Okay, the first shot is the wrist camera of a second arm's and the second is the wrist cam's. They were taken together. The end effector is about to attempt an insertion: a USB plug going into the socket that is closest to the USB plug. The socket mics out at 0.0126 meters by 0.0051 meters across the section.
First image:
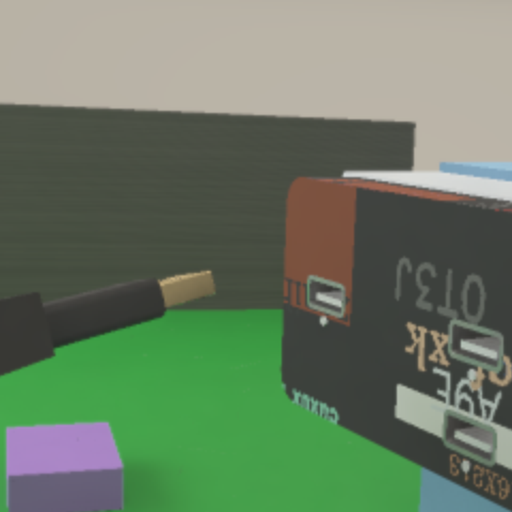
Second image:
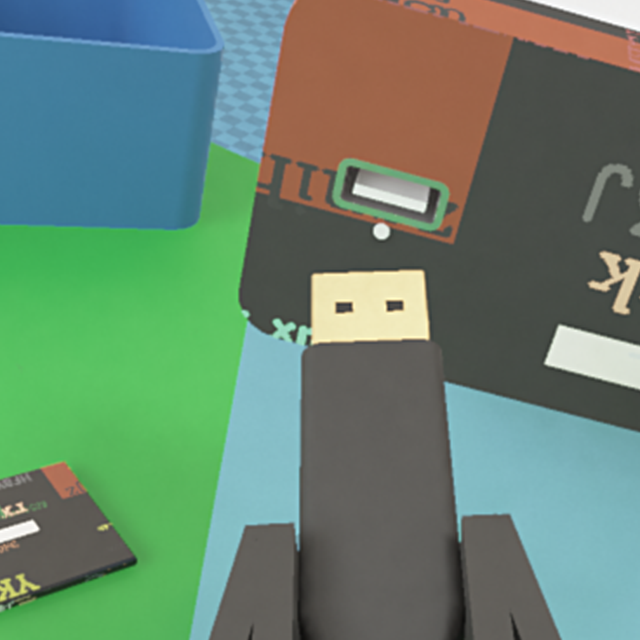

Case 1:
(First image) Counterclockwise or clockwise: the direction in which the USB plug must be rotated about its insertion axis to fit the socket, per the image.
clockwise
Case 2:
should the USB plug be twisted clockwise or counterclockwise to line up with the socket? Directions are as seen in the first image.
clockwise
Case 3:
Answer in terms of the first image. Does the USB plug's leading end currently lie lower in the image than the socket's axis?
No
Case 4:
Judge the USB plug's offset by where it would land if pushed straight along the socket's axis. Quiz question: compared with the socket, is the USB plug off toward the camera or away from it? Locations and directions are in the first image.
Toward it
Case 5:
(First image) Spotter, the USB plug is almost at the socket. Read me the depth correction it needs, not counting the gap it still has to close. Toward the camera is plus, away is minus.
-1.2 mm
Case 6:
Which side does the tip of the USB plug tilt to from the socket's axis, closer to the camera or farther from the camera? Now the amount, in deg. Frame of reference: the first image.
Farther, 9.2°
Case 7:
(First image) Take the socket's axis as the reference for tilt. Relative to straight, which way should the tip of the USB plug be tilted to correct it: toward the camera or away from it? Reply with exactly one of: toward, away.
toward
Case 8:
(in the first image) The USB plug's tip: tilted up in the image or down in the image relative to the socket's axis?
Up
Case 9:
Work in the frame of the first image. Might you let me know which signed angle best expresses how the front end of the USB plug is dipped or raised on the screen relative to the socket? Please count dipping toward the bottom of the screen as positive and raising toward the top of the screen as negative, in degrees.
-9.8°
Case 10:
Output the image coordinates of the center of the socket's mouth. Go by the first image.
(325, 296)
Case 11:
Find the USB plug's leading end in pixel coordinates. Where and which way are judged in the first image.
(196, 284)
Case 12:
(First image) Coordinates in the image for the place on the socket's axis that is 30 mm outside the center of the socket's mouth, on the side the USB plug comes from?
(195, 306)
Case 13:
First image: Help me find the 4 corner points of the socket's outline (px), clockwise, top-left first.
(310, 279), (342, 289), (341, 313), (309, 302)
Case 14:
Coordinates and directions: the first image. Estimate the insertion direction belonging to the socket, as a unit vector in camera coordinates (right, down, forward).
[0.81, -0.06, 0.58]
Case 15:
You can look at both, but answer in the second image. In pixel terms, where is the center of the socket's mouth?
(390, 194)
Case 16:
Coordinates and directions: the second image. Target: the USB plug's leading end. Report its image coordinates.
(368, 287)
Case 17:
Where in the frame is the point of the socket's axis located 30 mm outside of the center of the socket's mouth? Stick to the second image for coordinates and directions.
(358, 318)
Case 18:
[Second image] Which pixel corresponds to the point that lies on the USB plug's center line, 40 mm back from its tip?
(381, 589)
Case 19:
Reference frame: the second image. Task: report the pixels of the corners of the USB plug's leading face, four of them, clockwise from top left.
(312, 273), (424, 269), (424, 301), (314, 304)
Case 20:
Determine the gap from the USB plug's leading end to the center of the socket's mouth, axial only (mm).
30.1 mm
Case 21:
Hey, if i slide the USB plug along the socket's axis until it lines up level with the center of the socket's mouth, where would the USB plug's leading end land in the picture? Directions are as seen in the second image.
(400, 165)
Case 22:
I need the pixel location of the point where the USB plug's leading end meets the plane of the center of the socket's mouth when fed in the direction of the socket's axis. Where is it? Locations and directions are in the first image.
(327, 276)
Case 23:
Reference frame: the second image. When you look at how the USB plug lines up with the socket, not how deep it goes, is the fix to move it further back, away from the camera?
Yes
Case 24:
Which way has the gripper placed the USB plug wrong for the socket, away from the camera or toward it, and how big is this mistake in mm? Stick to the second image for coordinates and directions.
Toward the camera, 4.3 mm.
